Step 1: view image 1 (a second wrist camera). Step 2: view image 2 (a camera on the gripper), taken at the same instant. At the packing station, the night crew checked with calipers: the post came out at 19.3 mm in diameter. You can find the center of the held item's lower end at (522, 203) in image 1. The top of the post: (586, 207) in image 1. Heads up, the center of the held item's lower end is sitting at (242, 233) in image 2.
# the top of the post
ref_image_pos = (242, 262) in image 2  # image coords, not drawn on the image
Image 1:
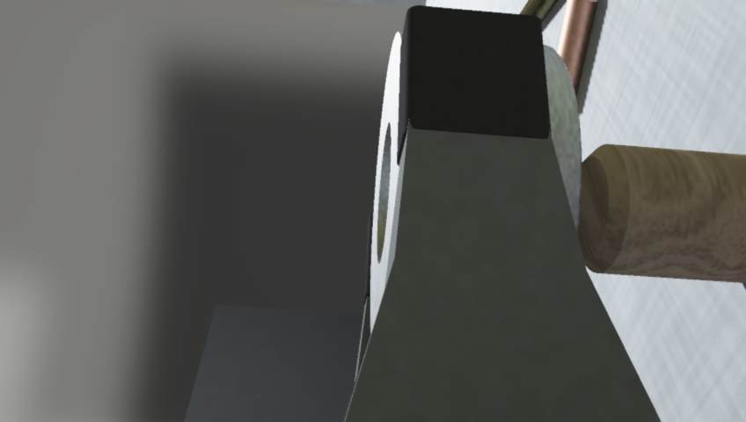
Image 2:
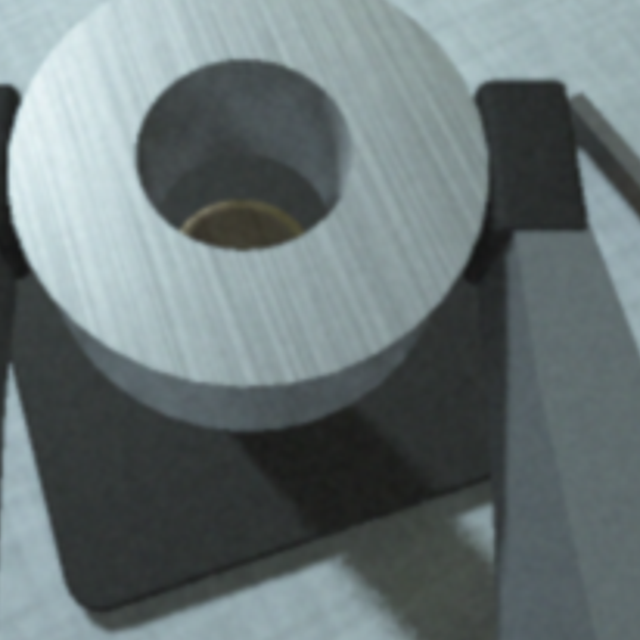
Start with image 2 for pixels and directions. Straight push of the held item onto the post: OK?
Yes. It's lined up and straight, so guide it straight on.
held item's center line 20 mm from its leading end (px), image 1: (388, 193)
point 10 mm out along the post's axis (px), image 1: (520, 202)
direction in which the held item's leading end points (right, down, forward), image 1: [1.00, 0.07, 0.05]
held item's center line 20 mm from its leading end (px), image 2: (242, 153)
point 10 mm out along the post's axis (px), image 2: (242, 231)
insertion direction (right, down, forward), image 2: [0.08, 0.42, 0.91]
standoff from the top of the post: 10 mm
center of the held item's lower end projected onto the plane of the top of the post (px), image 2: (242, 262)
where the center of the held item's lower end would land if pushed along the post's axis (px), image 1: (586, 207)
